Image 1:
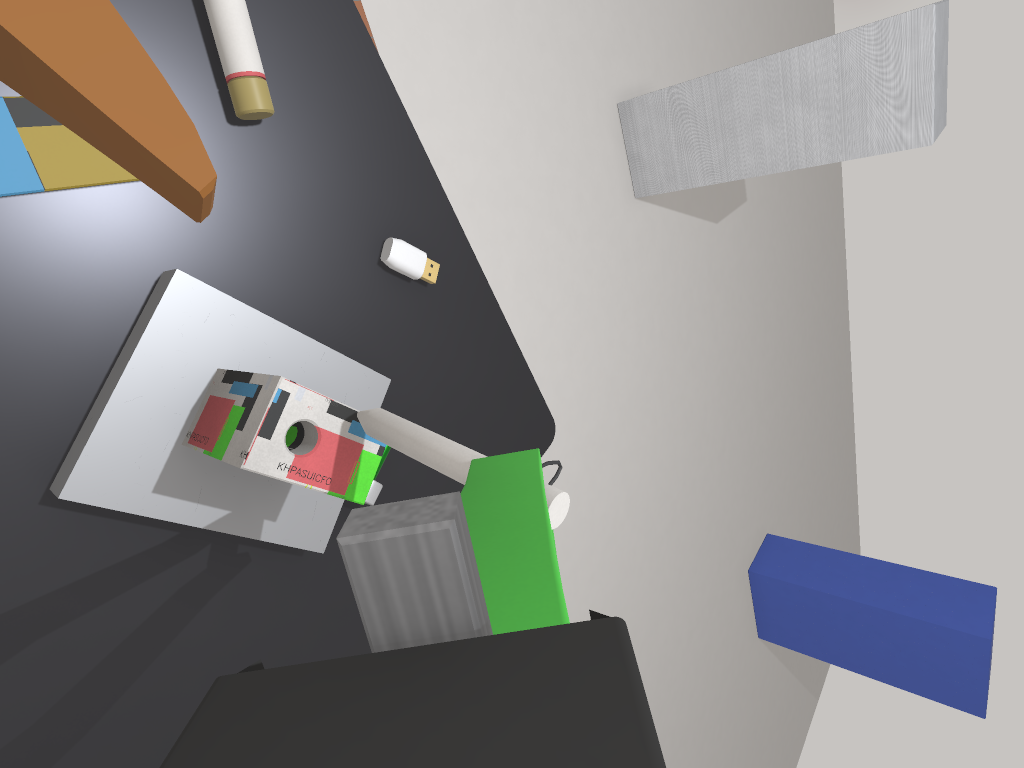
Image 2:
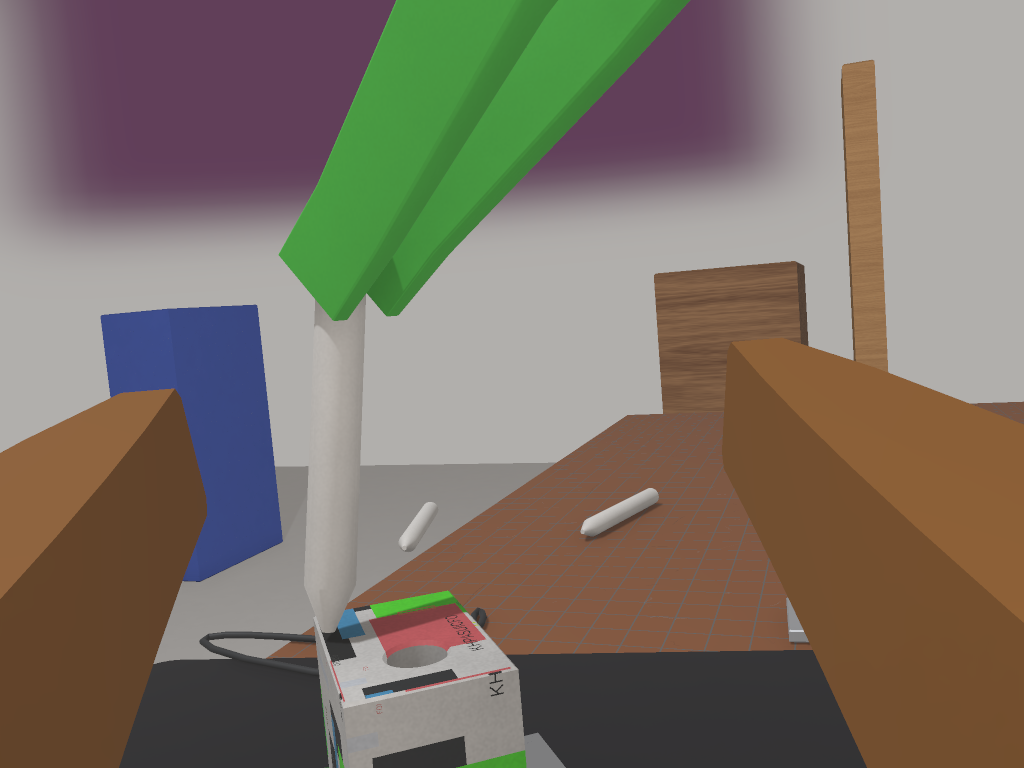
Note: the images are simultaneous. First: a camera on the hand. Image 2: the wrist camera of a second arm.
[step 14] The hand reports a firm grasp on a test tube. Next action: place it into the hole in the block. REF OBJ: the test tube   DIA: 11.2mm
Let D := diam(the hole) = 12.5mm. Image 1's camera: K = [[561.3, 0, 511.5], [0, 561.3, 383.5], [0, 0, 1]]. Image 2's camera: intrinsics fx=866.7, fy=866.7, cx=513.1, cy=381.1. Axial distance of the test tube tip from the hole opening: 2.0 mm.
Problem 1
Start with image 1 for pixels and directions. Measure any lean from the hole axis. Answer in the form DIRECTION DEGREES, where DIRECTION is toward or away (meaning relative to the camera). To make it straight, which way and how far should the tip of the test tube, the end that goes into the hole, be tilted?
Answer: away 6.4

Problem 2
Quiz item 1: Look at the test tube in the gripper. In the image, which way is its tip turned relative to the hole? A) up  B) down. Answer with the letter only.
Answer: A

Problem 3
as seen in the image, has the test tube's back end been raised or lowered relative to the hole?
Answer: it's been lowered.

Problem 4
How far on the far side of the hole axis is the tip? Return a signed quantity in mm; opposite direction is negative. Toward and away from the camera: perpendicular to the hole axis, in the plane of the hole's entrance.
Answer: 19.1

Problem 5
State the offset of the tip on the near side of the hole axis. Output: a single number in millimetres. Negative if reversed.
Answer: -19.1
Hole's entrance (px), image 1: [303, 438]
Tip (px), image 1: [359, 414]
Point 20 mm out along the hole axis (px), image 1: [332, 445]
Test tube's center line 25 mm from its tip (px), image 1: [401, 434]
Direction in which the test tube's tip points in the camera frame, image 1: [-0.76, -0.25, 0.60]
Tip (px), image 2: [328, 631]
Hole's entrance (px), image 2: [416, 653]
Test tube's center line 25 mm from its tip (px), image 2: [332, 515]
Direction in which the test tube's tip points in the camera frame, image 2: [-0.02, 1.00, -0.09]
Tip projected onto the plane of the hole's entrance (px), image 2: [329, 640]
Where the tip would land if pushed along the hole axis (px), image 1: [357, 414]

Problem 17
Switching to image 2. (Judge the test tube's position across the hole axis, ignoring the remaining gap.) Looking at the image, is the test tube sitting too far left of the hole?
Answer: Yes

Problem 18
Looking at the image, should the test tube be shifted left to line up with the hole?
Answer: No

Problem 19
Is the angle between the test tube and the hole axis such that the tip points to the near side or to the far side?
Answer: Near side

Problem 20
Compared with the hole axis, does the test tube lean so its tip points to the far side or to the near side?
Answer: Near side
